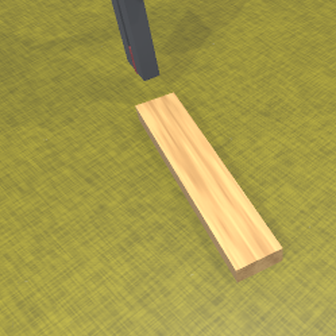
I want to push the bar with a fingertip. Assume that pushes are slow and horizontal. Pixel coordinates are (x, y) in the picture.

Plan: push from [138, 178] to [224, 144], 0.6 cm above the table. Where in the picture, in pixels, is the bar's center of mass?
[201, 175]

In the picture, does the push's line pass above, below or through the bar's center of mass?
Above it

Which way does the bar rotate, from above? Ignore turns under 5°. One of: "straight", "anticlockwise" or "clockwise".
clockwise
